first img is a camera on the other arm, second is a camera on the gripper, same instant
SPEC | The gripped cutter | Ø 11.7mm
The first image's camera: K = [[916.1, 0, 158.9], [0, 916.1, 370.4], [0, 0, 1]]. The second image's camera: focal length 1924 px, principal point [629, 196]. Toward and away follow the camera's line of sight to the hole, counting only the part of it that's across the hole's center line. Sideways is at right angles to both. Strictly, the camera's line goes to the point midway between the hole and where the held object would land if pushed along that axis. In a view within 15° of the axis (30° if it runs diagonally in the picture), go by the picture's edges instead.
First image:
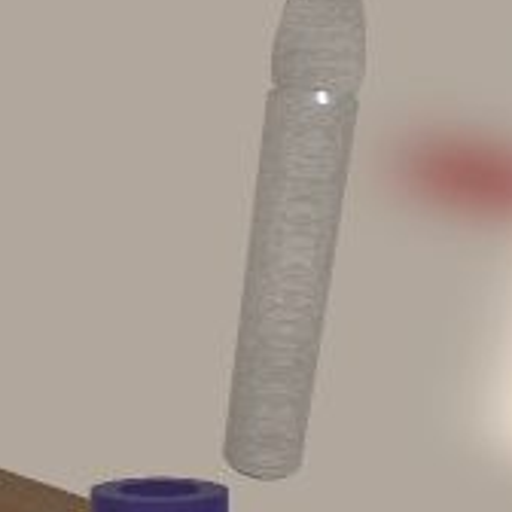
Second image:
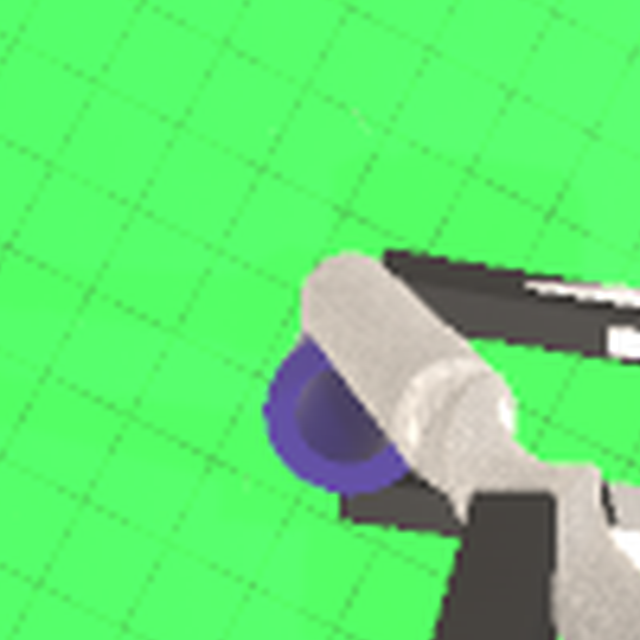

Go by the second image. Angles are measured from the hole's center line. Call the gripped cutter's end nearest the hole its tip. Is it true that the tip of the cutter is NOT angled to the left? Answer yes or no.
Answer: no
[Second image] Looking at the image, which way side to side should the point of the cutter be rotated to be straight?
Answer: Right
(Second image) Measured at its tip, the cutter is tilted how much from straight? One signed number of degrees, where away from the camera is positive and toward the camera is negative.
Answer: +11°
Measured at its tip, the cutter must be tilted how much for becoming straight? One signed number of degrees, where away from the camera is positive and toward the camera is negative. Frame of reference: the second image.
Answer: -11°
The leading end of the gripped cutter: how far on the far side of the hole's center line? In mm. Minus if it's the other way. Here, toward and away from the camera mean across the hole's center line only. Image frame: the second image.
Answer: -13.6
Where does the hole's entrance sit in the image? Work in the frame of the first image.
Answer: [159, 488]
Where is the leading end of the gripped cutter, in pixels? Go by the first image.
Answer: [261, 464]
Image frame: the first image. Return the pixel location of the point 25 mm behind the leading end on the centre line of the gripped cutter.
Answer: [283, 304]
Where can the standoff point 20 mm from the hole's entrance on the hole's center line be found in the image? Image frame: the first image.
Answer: [159, 352]
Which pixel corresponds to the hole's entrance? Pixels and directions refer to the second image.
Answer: [346, 415]
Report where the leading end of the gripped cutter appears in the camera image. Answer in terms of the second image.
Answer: [347, 299]
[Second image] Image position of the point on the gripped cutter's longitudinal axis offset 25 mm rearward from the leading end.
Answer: [392, 349]
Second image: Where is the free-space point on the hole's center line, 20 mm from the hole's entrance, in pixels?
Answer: [317, 469]
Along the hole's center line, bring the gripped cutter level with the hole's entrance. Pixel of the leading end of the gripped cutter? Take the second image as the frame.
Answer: [351, 293]
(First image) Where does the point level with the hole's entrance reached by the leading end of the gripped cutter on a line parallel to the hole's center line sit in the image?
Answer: [260, 486]
